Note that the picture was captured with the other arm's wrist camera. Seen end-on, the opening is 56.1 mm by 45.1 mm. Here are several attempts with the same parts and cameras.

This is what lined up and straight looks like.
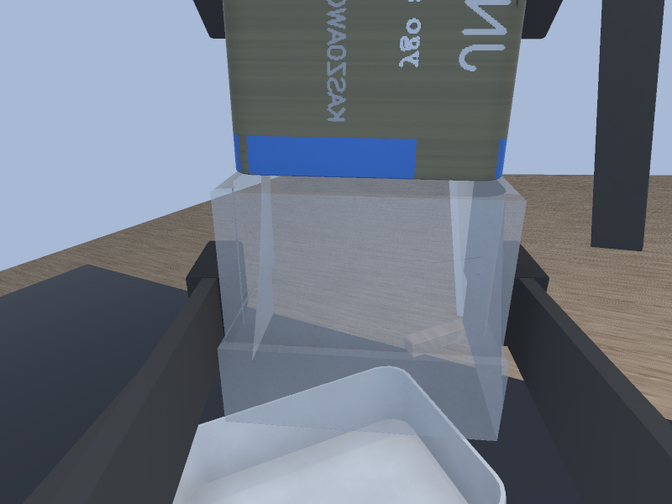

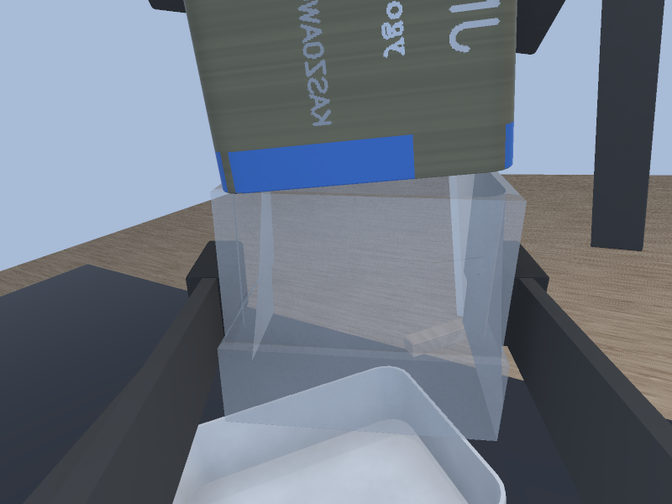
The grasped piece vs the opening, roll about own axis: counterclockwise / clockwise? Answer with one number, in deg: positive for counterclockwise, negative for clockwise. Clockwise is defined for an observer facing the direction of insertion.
0
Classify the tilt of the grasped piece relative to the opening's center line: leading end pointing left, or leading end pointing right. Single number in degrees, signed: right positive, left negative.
7
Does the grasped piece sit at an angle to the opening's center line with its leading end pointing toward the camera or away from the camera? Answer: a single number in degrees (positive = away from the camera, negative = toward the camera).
0
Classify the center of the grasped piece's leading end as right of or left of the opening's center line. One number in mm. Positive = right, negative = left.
-0.6
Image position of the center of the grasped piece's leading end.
(366, 159)
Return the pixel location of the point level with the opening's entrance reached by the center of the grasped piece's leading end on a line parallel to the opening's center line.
(365, 176)

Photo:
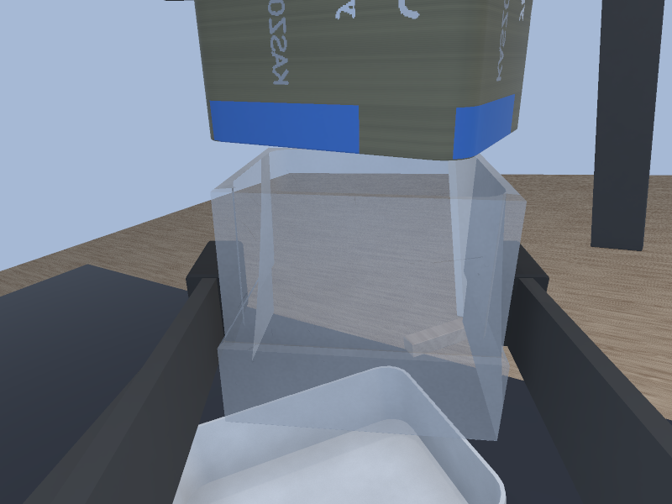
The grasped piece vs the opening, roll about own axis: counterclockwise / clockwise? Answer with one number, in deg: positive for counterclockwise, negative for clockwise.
-25
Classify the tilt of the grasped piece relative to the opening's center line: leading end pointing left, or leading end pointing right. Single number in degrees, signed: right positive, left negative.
1
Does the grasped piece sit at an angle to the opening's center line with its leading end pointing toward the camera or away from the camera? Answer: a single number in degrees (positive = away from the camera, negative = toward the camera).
0
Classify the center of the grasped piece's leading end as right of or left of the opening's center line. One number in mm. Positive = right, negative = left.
-0.4
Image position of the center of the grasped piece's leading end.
(367, 133)
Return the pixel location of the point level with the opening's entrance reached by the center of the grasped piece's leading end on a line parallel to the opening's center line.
(366, 178)

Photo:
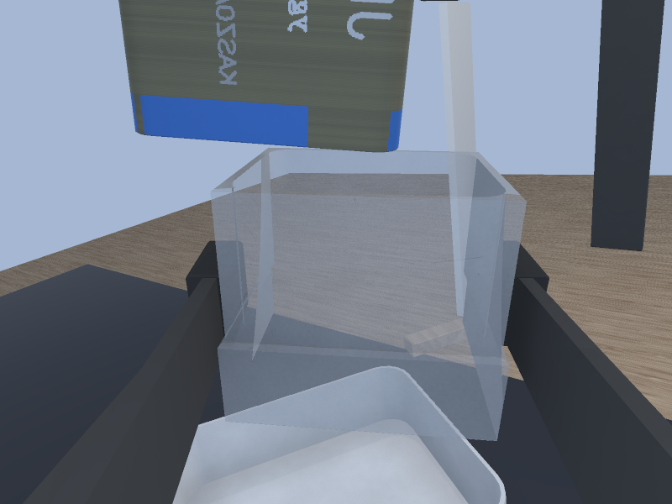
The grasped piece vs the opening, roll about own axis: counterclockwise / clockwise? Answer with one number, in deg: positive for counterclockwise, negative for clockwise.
0
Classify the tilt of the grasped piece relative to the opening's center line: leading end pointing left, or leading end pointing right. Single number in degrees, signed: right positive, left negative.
-3
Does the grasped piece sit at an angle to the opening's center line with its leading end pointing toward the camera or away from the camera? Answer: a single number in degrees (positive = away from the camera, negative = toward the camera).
3
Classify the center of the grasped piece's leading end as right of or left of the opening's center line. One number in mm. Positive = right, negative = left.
-20.3
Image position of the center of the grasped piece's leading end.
(282, 125)
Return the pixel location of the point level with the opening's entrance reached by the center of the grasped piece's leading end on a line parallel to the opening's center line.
(283, 165)

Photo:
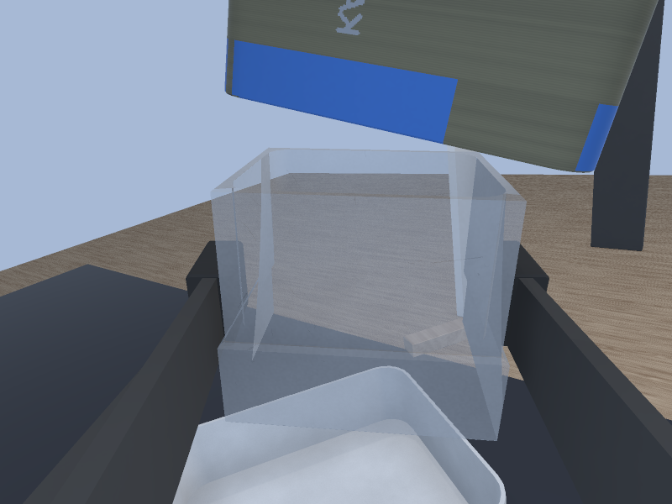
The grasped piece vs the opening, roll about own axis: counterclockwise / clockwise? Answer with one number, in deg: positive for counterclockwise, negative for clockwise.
-20
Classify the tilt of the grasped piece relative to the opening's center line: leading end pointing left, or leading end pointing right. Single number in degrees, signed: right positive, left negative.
-8
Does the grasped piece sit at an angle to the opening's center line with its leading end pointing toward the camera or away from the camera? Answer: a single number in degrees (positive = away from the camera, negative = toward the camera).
1
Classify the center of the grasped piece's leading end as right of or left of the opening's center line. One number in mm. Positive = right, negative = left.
9.6
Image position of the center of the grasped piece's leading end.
(419, 117)
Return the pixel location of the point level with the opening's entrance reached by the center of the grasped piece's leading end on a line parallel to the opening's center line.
(414, 202)
